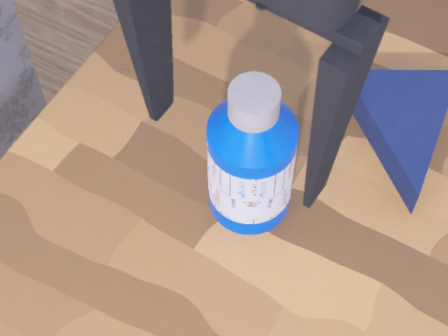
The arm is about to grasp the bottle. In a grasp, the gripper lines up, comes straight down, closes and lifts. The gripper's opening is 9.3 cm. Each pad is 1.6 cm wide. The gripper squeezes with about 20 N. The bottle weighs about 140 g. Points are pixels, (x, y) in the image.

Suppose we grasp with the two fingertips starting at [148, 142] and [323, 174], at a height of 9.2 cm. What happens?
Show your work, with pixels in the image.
Way in: clear.
Between the pads: nothing. They close 0.6 cm to the side of it.
Answer: The fingers miss it, and close on air.
